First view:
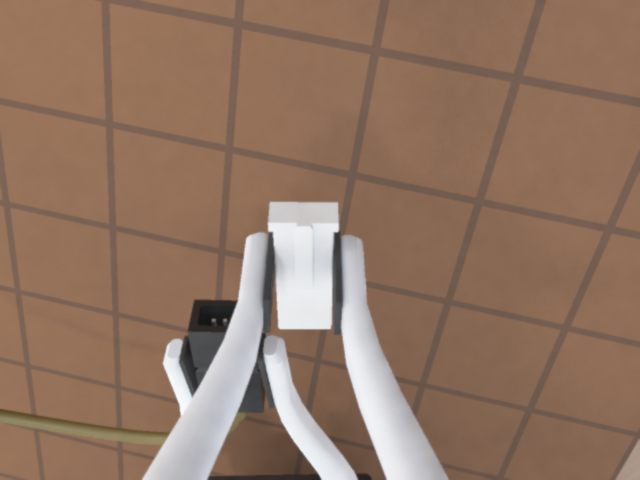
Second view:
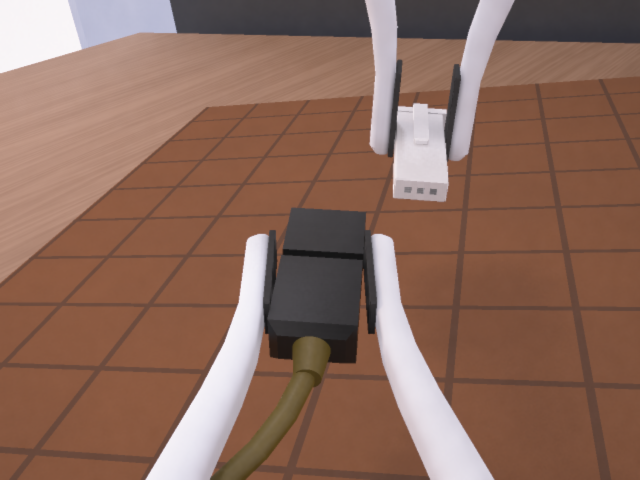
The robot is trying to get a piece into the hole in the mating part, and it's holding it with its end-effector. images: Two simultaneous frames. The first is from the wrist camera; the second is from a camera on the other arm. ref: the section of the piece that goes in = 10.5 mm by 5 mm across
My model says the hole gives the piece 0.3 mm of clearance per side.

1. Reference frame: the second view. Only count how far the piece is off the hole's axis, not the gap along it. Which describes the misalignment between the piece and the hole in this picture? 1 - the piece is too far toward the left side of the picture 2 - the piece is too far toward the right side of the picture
2
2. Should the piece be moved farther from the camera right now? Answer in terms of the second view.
Yes
